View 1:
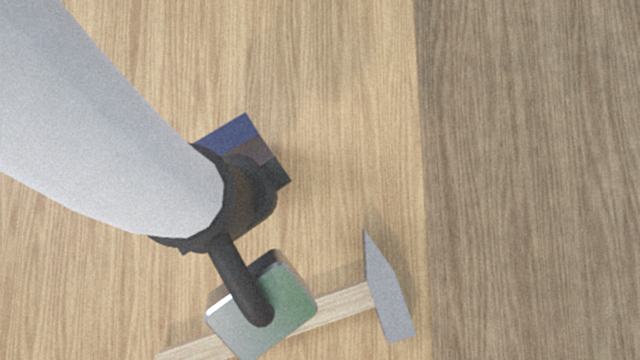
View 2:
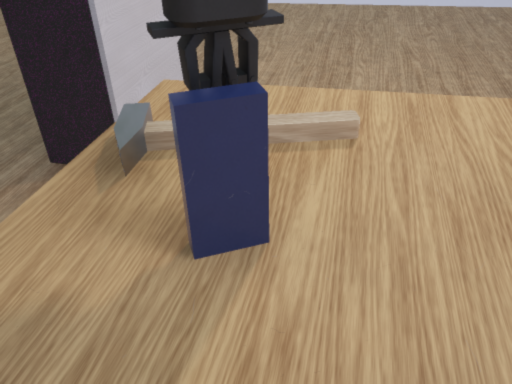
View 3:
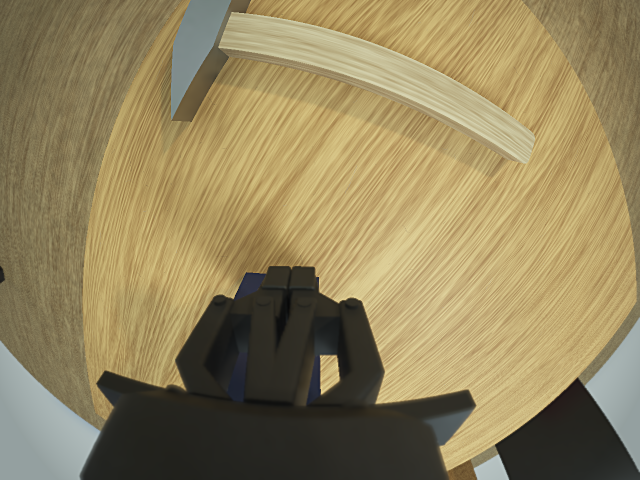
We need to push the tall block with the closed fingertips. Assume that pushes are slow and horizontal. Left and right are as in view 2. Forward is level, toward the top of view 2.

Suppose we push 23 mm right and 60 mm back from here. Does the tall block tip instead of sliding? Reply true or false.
true

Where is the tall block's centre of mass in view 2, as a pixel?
[223, 175]
